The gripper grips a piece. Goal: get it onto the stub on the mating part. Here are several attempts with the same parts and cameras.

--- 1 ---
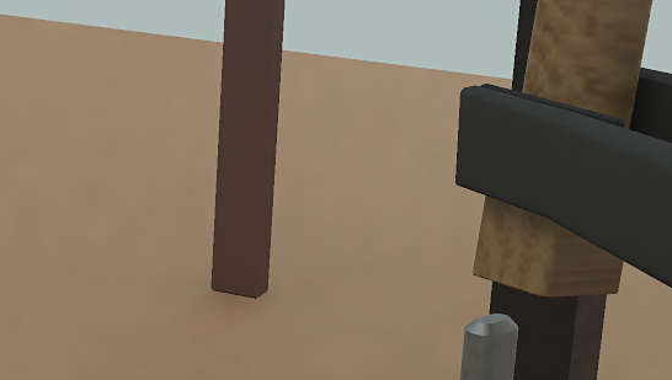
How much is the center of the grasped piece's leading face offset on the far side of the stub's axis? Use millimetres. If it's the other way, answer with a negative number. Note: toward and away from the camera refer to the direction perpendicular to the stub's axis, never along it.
-7.0
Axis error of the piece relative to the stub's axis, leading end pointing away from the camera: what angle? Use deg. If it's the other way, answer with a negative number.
-7
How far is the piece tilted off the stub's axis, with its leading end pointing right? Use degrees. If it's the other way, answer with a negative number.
-4
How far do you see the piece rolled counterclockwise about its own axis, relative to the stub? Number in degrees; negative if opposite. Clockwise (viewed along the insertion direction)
0
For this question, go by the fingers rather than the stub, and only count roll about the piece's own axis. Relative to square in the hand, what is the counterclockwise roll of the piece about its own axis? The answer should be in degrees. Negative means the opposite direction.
0

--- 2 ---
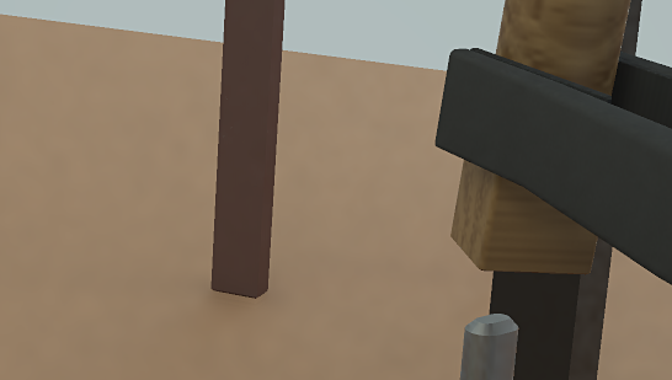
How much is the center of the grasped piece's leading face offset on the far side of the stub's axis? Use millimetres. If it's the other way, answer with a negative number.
-3.1
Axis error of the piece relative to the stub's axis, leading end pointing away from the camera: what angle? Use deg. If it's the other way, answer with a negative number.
3
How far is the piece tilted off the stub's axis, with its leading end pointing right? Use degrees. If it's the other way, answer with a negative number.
-4
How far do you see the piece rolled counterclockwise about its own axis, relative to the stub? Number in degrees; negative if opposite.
-28
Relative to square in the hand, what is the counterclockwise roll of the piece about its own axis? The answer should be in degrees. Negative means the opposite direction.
-28

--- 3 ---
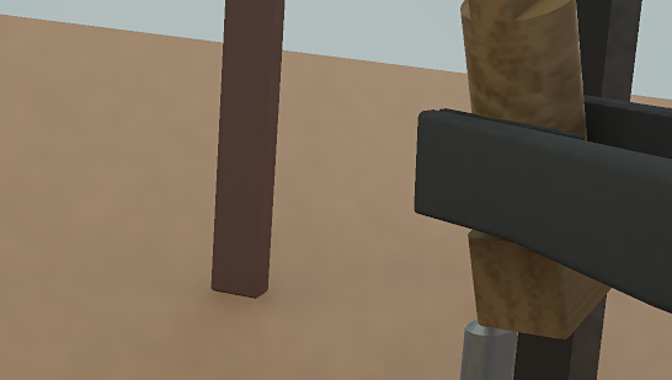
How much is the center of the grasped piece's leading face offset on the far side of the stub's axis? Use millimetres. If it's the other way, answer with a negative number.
-9.2
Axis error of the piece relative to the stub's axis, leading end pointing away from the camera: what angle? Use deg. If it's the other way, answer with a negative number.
12
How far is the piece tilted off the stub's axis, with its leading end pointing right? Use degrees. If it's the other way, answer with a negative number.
10
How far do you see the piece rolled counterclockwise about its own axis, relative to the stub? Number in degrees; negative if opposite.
16
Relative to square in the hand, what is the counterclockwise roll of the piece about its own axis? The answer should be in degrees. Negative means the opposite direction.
16

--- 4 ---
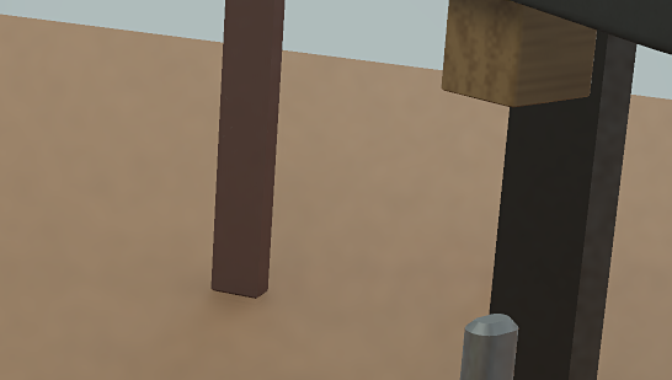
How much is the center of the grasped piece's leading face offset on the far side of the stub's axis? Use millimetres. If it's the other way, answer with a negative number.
0.0
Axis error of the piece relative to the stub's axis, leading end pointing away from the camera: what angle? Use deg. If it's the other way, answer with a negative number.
0
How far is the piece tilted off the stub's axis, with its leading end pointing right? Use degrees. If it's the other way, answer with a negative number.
0
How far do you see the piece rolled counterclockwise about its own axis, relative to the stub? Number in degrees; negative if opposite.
0

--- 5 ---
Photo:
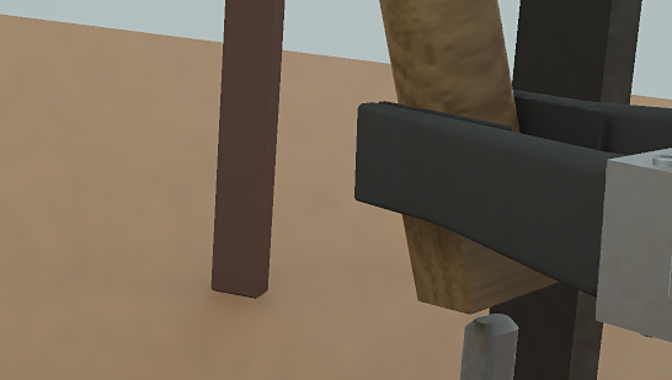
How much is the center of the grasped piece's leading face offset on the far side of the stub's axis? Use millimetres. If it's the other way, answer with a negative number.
-0.8
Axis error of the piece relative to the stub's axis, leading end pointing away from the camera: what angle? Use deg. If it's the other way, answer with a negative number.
0
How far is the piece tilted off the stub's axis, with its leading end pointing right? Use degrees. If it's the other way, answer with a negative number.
15
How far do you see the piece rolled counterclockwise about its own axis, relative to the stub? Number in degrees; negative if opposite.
-11
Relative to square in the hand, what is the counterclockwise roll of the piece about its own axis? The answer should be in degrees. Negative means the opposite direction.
-12

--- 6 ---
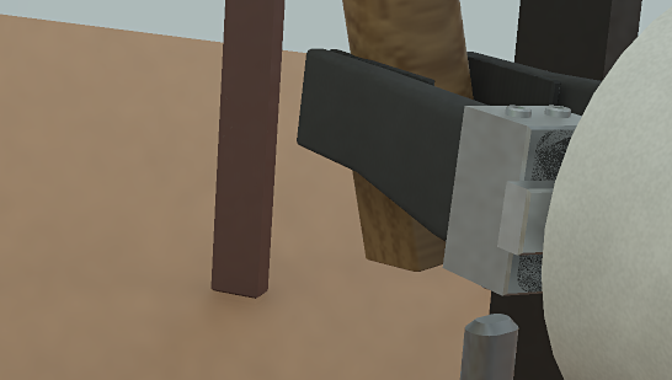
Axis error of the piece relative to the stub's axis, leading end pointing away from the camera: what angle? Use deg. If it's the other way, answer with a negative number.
-1
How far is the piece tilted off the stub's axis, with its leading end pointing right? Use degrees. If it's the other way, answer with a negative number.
13
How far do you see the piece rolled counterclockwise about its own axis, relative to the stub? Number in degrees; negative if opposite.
-11
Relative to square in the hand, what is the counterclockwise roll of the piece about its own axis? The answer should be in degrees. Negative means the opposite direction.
-1

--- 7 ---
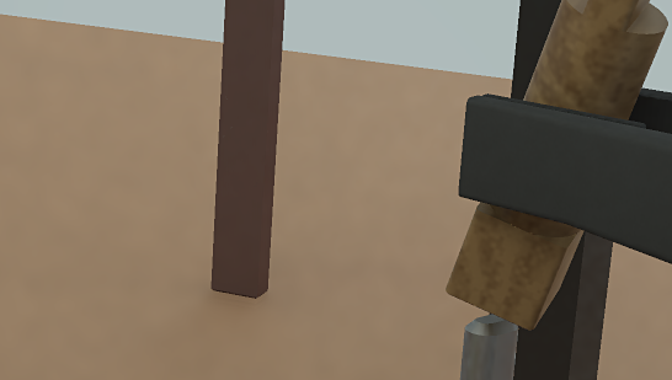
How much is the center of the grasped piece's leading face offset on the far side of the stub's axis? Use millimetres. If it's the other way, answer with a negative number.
2.2
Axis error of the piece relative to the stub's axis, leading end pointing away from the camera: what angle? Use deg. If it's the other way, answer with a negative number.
11
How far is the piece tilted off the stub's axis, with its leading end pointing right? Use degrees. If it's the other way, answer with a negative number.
-14
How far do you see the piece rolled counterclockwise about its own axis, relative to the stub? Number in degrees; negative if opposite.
28
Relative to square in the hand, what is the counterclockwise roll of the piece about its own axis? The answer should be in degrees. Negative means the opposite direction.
17

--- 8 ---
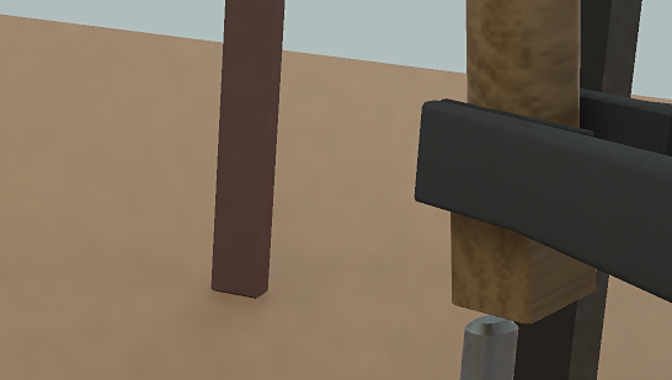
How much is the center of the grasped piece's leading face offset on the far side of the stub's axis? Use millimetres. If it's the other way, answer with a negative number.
-5.8
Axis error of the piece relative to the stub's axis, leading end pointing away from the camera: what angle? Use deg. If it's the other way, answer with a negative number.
4
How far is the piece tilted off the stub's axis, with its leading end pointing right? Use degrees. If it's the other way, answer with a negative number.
6
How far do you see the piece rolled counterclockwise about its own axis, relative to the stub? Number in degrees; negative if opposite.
6
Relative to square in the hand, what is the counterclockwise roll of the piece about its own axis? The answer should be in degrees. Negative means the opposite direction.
0
